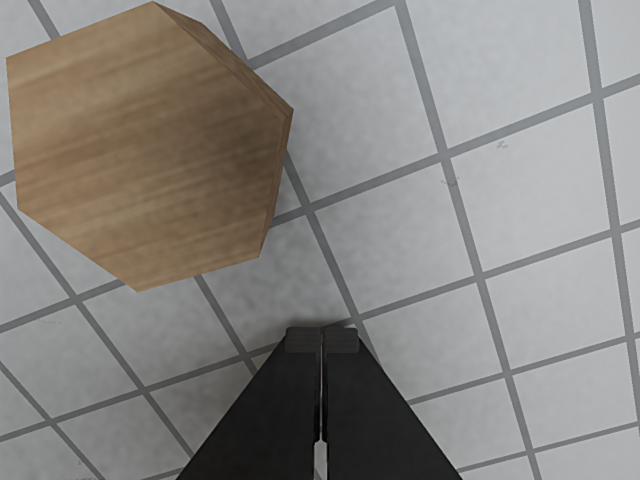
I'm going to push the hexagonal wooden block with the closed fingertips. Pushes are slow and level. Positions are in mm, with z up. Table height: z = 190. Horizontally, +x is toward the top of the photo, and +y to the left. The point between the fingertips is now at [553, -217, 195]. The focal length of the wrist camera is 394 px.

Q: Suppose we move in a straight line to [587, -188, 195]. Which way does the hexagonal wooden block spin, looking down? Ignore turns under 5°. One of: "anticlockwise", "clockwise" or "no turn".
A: clockwise
